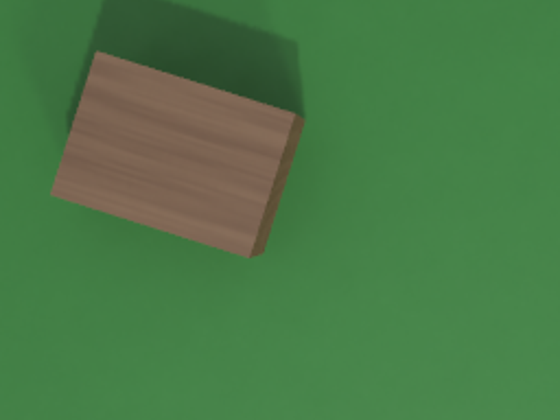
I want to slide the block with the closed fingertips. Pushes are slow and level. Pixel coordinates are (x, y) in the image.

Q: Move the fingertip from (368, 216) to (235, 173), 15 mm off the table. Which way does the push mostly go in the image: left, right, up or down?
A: left

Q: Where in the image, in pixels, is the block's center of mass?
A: (182, 156)

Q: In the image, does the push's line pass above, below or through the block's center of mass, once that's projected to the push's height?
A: Through it

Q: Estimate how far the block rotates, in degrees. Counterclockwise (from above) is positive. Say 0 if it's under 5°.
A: 0
